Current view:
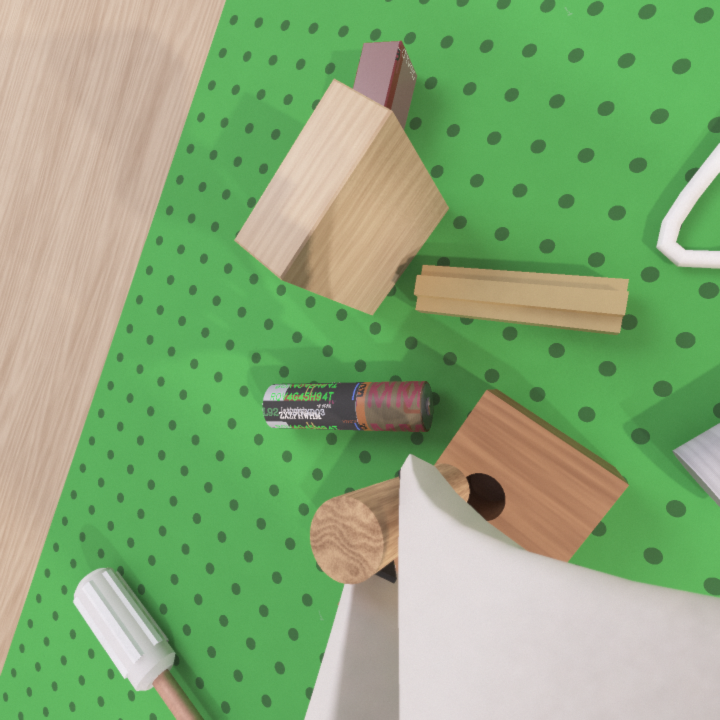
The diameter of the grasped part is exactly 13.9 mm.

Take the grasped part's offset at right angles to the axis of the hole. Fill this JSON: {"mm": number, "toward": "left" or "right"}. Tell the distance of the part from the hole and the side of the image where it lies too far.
{"mm": 8, "toward": "left"}
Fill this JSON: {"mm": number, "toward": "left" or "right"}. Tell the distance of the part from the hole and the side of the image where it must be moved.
{"mm": 8, "toward": "right"}
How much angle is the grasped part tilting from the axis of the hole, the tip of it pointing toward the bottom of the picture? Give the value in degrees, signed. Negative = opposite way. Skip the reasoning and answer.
4
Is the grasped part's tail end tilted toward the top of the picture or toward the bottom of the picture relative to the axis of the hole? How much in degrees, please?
Up, 4 degrees
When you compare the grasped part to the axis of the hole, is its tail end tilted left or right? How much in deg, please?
Left, 3 degrees
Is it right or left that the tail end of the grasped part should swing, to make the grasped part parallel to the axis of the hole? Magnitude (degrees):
Right, 3 degrees
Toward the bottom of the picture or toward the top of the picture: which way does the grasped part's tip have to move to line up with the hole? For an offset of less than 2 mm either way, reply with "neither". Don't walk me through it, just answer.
Down
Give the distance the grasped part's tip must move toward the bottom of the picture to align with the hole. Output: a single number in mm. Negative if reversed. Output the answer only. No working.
4
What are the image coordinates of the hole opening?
[480, 497]
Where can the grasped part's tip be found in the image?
[444, 488]
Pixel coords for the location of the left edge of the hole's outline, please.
[457, 494]
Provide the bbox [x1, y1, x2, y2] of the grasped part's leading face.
[421, 463, 469, 513]
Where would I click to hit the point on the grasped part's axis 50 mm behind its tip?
[369, 526]
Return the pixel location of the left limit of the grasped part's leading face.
[421, 486]
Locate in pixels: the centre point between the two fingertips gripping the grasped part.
[394, 505]
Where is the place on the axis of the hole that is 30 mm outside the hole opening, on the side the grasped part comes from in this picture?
[462, 526]
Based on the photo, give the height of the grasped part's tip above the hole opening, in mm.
10 mm
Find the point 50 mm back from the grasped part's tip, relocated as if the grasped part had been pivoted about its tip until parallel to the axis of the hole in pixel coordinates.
[383, 547]
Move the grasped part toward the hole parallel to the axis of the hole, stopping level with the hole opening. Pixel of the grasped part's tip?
[452, 481]
